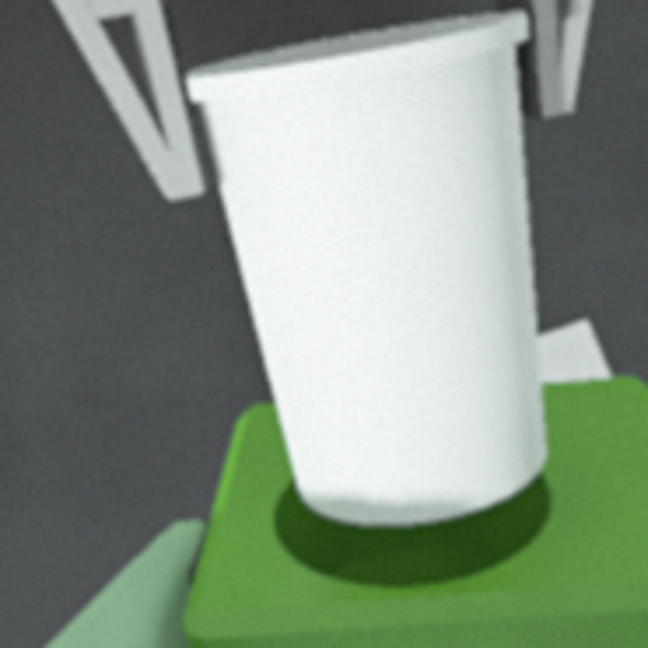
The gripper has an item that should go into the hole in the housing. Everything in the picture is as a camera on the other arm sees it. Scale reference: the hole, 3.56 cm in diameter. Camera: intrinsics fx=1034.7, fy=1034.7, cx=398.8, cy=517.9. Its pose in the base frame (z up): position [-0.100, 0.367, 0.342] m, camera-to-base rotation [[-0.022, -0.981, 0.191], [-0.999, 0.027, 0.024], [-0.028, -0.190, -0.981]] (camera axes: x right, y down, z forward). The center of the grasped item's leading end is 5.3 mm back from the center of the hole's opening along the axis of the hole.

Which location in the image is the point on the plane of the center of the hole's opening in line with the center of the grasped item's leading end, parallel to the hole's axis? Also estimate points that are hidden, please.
(424, 498)
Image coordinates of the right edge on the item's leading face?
(544, 443)
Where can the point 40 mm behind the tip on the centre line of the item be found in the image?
(365, 128)
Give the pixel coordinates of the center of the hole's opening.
(411, 502)
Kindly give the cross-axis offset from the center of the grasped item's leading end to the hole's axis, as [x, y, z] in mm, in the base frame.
[-0.5, 1.7, 0.3]
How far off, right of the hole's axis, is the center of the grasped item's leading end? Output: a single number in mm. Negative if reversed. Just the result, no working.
+1.7
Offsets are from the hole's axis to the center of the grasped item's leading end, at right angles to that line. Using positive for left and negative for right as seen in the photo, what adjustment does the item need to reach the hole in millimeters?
+1.7 mm
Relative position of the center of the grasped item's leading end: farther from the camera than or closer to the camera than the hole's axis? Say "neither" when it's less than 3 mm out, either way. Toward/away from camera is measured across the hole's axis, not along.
neither
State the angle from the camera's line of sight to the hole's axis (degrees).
57°
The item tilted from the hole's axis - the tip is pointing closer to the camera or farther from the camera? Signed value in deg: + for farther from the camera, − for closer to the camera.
-6
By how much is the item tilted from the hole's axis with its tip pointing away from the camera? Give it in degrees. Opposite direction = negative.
-6
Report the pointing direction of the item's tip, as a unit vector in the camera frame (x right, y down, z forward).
[0.16, 0.87, 0.46]
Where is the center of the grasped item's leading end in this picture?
(421, 463)
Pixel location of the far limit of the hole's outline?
(405, 434)
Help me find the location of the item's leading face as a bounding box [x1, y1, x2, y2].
[300, 413, 545, 523]
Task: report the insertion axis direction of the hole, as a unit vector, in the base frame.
[-0.71, -0.05, -0.70]
